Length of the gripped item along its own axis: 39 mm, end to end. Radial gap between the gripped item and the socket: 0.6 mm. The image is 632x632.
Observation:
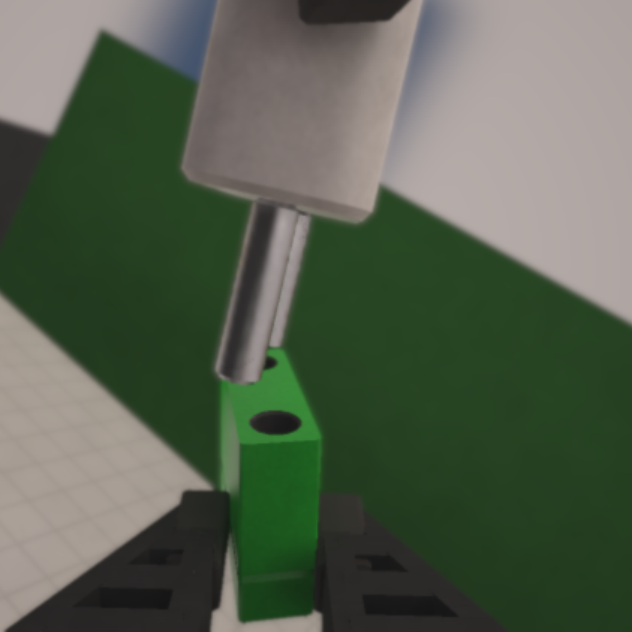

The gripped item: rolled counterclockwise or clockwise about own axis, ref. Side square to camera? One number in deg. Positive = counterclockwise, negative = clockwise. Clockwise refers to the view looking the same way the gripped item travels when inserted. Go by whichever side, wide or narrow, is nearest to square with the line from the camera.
-6
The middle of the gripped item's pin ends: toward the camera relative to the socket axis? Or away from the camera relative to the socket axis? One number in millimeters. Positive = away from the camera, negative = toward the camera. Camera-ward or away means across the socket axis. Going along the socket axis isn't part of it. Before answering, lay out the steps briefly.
Tip at (251, 360), socket at (264, 389)
Gap along the axis ≈ 11.5 mm
Pushed straight in, it lands at (250, 456)
Its miss has a component of 67.0 px toward the camera
Scale that way ≈ 3.82 px/mm
Offset = 67.0 / 3.82 = 17.5 mm
=> -17.5
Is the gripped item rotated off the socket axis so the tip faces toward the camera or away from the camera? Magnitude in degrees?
Toward, 10°
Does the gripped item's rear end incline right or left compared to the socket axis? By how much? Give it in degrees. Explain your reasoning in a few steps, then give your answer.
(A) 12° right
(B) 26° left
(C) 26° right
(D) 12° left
Tip at (251, 360)
30 mm back along its center line: (315, 80)
If it were straight, that would be at (256, 65)
The difference has a component of 61.5 px right
At about 10.1 px/mm, that's 61.5 / 10.1 = 6.1 mm
Its rear end leans asin(6.1 / 30) = 12° that way, so its tip points left
=> A
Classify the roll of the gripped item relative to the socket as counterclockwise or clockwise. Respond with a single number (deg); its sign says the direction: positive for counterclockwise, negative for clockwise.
-16
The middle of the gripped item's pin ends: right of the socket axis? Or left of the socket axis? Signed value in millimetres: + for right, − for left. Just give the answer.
-1.6
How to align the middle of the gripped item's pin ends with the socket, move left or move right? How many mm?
Right, 1.6 mm
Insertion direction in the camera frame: [-0.03, 0.96, 0.26]
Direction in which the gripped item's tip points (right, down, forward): [-0.23, 0.97, 0.07]
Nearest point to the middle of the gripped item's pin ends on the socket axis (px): (266, 308)
